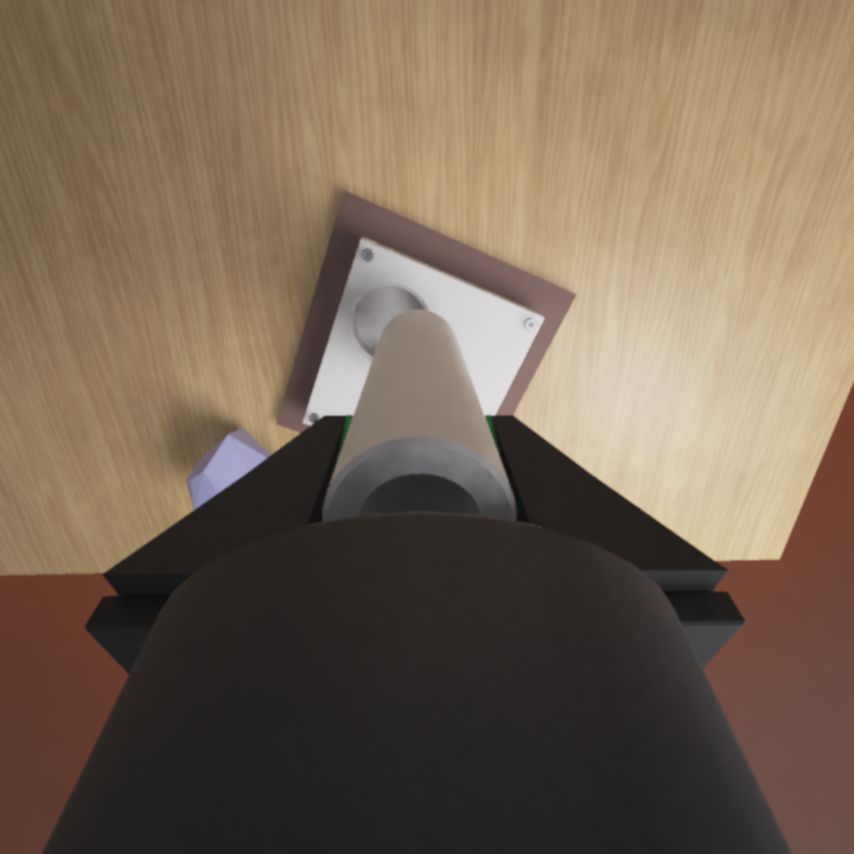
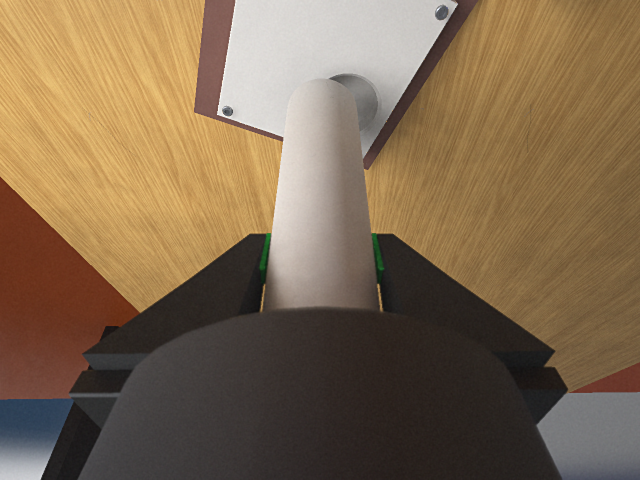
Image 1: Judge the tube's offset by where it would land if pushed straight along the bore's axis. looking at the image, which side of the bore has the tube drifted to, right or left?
right
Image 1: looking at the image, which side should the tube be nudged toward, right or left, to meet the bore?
left
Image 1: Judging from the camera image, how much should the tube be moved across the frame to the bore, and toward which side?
14.2 mm toward the left
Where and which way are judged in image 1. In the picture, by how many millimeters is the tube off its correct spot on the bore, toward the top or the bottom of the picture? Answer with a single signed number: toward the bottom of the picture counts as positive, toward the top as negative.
+7.9 mm
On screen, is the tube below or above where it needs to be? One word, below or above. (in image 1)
below
